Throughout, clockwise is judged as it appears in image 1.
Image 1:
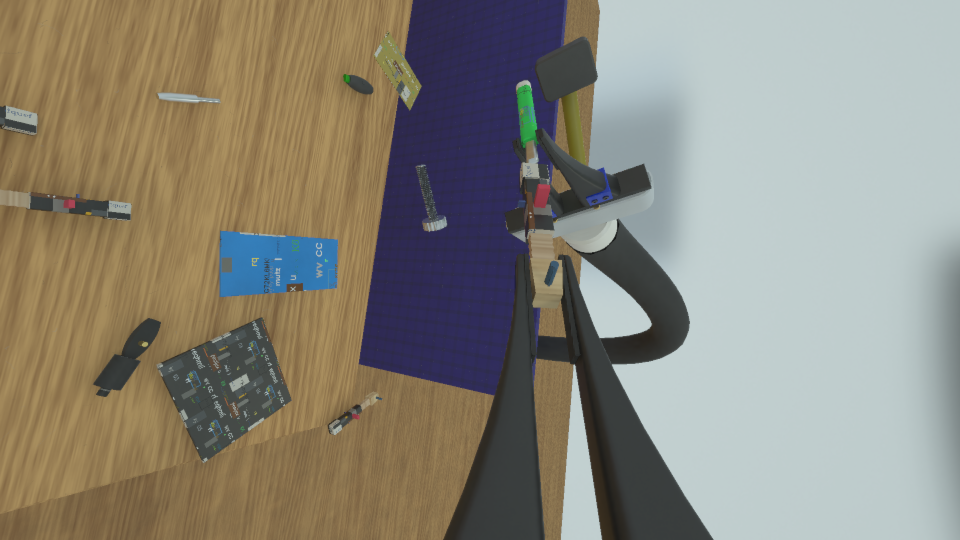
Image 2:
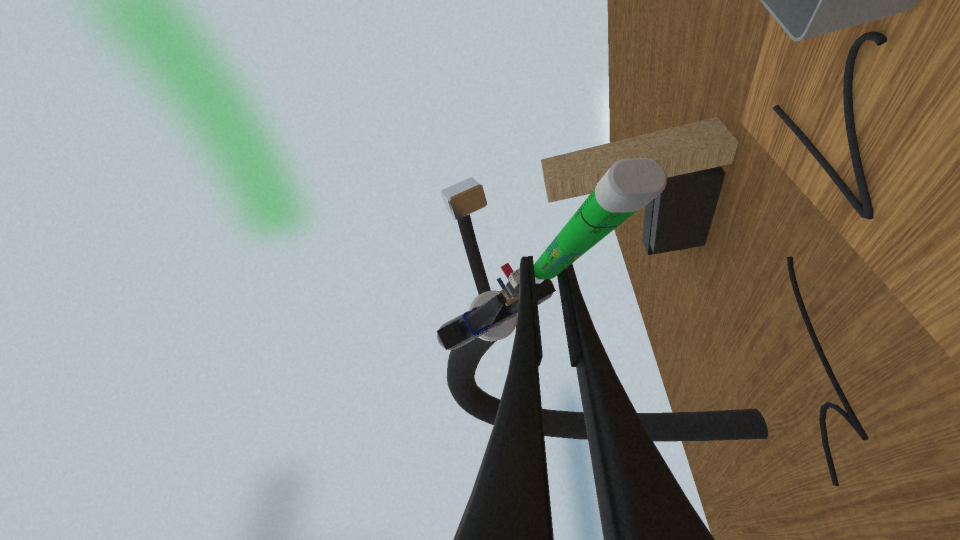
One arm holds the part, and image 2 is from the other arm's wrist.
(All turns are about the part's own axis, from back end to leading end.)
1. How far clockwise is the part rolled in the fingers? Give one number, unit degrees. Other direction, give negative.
+3

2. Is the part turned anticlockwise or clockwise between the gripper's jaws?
clockwise
